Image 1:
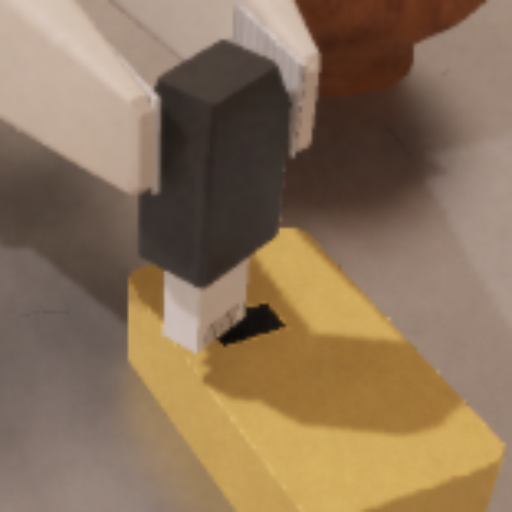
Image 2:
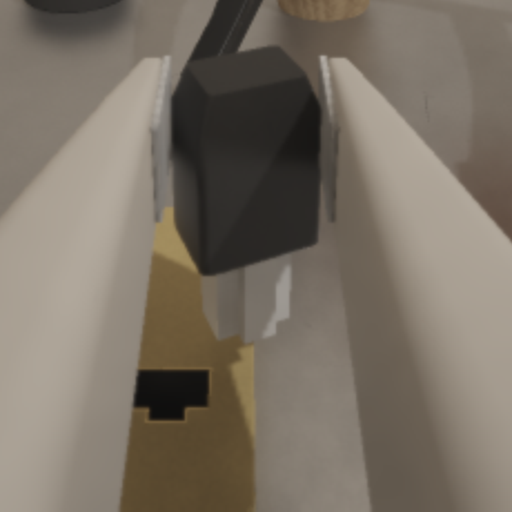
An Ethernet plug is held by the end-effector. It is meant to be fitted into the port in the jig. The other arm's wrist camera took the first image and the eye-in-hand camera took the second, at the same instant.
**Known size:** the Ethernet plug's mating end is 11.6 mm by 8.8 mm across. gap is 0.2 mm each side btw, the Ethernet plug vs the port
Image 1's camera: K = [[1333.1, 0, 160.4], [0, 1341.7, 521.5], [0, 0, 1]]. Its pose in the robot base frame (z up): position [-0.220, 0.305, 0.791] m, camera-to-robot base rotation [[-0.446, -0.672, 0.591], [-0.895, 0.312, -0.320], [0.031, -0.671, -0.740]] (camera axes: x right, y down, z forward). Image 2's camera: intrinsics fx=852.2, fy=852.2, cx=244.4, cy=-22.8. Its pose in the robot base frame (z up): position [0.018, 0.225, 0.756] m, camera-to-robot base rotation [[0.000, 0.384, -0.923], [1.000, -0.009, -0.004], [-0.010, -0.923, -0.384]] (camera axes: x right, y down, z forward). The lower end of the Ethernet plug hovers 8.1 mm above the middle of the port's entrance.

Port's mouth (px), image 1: [245, 324]
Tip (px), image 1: [203, 326]
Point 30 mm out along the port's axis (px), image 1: [261, 164]
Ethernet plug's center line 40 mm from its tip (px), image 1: [217, 89]
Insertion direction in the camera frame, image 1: [-0.03, 0.67, 0.74]
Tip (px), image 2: [245, 314]
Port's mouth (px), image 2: [169, 388]
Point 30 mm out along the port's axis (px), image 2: [159, 225]
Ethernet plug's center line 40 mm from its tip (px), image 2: [245, 86]
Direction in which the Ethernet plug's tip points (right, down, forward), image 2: [0.00, 0.92, 0.39]
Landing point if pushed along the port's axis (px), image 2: [246, 354]
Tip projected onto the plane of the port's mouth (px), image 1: [201, 367]
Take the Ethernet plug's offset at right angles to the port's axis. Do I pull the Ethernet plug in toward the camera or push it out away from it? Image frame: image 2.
Pull it in toward the camera, 5.4 mm.
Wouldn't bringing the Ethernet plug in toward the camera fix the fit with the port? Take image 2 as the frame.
Yes
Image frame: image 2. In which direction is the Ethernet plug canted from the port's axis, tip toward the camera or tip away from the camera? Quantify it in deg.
Away, 0.2°
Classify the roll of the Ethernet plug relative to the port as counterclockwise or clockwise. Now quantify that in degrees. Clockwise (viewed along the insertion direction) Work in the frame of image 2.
Counterclockwise, 22.9°
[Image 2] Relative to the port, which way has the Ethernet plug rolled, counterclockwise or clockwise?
Counterclockwise
